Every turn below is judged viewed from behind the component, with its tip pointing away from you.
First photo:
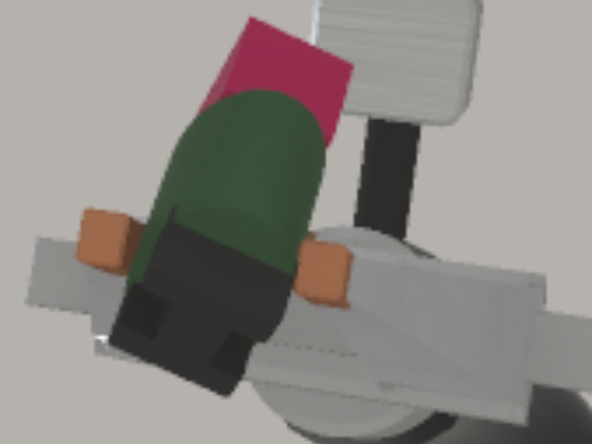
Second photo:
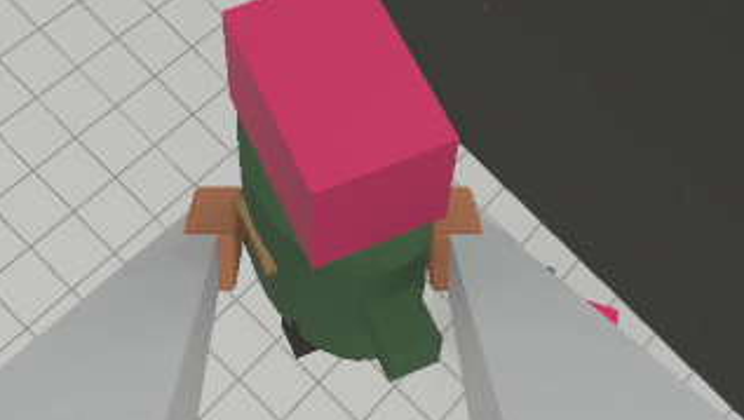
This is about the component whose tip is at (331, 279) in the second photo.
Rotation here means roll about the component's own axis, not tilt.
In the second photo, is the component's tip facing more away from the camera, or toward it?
Away
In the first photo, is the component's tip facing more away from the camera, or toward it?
Toward
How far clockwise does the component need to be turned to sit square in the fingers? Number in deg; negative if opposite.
+23.8
